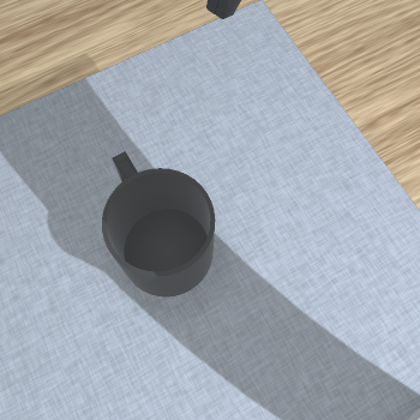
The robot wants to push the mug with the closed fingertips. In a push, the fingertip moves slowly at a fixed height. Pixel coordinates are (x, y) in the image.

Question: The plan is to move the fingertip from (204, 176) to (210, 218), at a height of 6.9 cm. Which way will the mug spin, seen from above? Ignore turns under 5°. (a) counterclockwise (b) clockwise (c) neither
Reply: b
